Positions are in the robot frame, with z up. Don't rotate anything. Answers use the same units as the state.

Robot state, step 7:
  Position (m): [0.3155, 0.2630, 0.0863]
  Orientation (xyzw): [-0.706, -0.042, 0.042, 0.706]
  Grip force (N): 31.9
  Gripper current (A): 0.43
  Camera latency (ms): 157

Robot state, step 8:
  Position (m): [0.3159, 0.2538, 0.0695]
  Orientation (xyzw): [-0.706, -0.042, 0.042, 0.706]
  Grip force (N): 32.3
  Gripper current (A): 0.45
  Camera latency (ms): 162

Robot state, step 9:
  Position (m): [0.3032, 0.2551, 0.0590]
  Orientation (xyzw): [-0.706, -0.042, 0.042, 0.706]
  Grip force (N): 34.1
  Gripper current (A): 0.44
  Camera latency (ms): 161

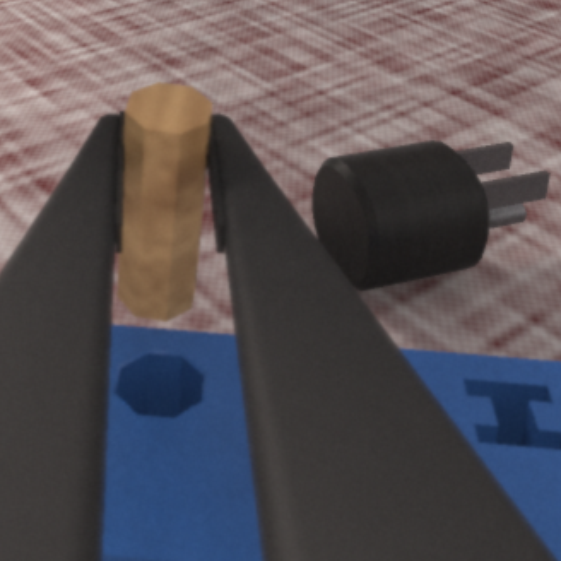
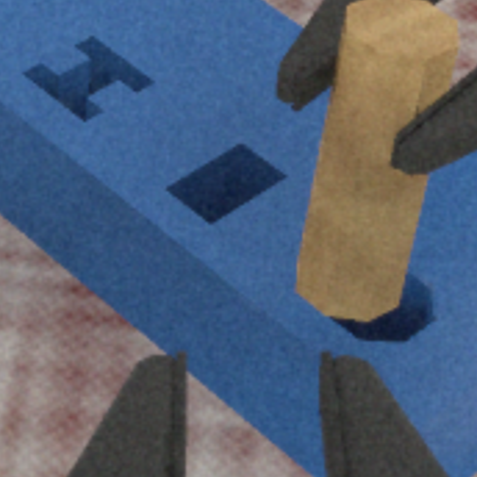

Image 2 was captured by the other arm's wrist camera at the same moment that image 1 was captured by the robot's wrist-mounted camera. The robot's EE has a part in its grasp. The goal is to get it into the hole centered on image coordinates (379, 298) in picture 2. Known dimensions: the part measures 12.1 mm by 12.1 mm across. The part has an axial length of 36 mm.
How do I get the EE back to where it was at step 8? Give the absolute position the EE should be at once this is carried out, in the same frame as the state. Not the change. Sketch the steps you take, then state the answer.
Now at [0.3032, 0.2551, 0.0590]
Move by [0.0127, -0.0013, 0.0105]
x: 0.3032 + 0.0127 = 0.3159
y: 0.2551 - 0.0013 = 0.2538
z: 0.0590 + 0.0105 = 0.0695
Final answer: [0.3159, 0.2538, 0.0695]
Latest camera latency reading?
161 ms
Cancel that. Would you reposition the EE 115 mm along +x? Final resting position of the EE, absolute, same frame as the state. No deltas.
[0.4182, 0.2551, 0.0590]
